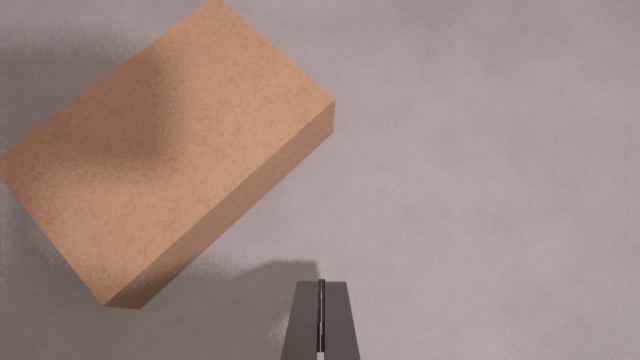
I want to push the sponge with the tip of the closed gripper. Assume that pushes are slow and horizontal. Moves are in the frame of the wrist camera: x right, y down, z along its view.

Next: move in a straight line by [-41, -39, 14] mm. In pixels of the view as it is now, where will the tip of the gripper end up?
[204, 169]

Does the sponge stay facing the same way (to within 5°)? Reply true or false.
true
